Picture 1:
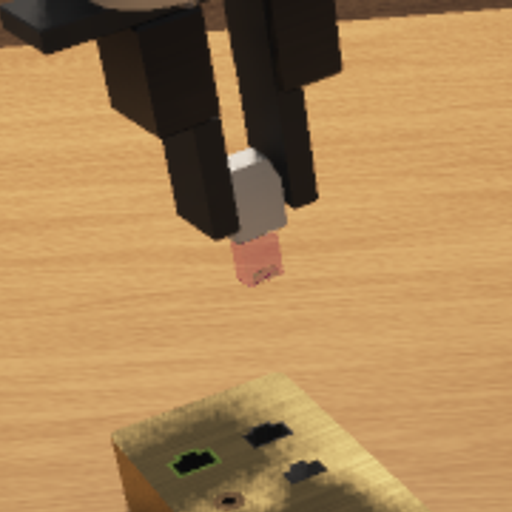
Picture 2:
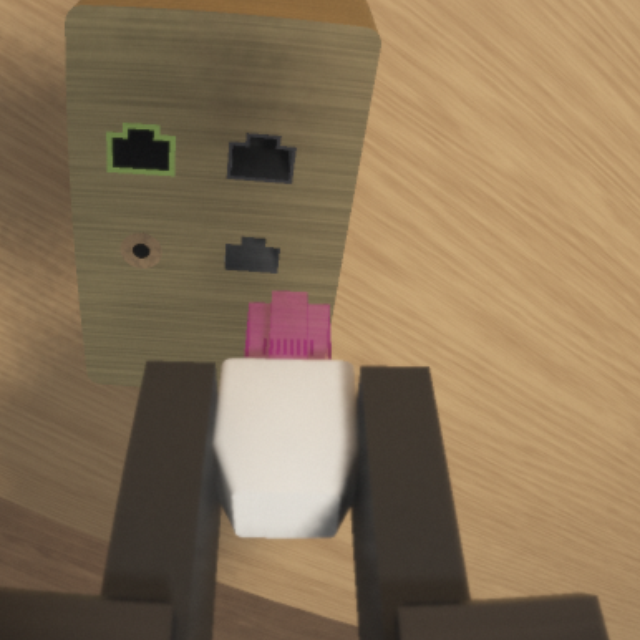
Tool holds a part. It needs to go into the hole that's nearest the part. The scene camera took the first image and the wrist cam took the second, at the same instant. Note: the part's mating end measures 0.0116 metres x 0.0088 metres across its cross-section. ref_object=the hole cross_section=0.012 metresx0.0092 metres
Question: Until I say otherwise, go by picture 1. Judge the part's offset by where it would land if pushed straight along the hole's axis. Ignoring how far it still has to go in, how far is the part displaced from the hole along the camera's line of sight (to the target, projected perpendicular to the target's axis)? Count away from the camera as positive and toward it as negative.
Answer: +3 mm
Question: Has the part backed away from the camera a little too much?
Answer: Yes
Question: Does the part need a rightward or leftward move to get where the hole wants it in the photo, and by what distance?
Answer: Leftward, 5 mm
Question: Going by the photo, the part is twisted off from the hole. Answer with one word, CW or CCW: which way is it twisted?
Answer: CCW
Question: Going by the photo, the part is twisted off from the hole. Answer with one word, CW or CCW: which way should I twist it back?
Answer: CW
